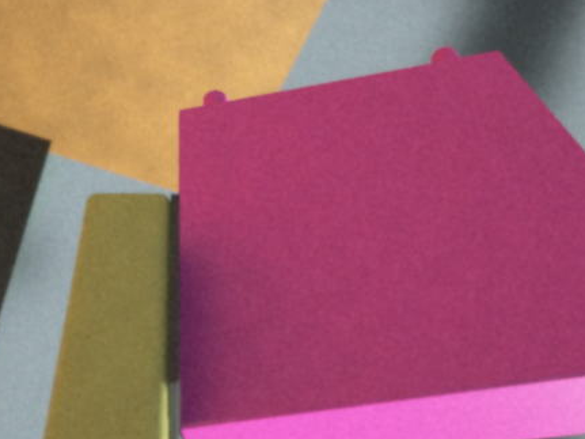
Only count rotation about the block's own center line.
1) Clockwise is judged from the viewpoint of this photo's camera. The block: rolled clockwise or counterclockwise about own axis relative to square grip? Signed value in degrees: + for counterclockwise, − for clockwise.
12
